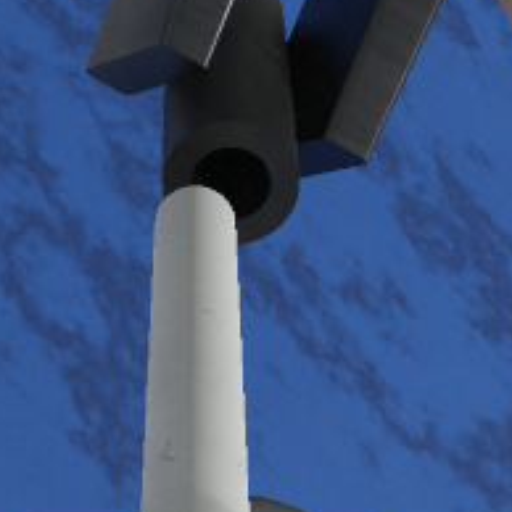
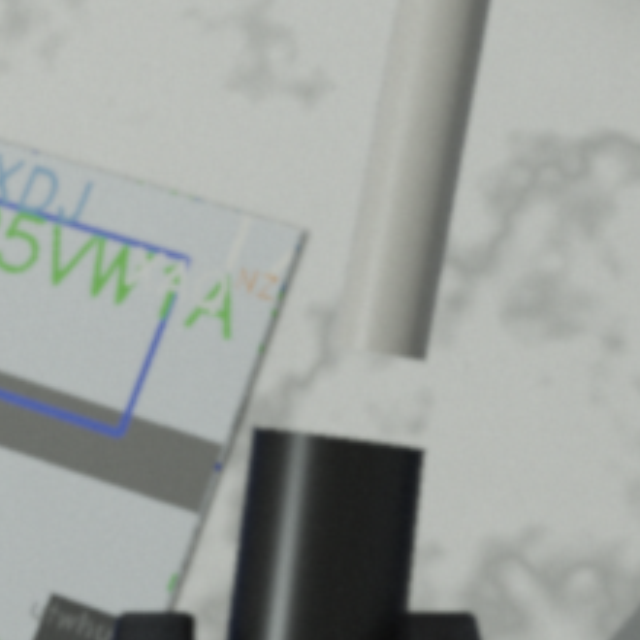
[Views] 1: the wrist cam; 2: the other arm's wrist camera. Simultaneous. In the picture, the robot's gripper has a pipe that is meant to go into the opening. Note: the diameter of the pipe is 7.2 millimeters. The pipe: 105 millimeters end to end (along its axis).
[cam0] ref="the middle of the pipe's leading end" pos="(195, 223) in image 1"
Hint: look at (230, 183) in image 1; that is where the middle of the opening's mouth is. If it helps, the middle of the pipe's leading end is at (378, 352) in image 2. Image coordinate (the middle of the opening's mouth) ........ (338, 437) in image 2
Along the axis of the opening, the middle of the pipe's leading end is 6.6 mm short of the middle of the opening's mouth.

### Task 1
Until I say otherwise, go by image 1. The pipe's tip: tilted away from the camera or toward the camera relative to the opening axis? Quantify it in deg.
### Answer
7° away

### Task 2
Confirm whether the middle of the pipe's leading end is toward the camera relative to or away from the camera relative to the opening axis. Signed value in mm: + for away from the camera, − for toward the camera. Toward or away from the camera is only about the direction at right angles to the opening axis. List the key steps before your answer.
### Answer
Image 1: tip at (195, 223), opening at (230, 183)
Image 2: tip at (378, 352), opening at (338, 437)
Let g be the gap along the axis, d the offset away from image 1's camera, and s the offset to the right in image 1
s ≈ -3.3 mm
In image 1 it looks 3.5 mm out along the axis: 0.44 g + 0.9 d + 0.02 s = 3.5
In image 2 it looks 6.5 mm out along the axis: 1.0 g - 0.02 d + 0.01 s = 6.5
Solving: g = 6.5 mm, d = 0.8 mm
Answer: 0.8
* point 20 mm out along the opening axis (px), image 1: (234, 290)
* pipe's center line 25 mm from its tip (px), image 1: (195, 334)
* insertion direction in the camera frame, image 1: [0.00, -0.37, 0.93]
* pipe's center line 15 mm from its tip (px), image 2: (415, 154)
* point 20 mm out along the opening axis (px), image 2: (370, 166)
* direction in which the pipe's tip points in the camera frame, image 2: [-0.19, 0.97, -0.15]
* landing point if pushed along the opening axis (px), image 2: (368, 442)
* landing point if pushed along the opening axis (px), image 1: (195, 190)

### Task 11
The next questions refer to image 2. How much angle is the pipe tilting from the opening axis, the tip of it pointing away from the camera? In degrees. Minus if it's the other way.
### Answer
6

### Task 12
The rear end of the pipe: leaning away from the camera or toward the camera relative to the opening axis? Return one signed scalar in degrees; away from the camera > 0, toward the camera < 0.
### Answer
-6
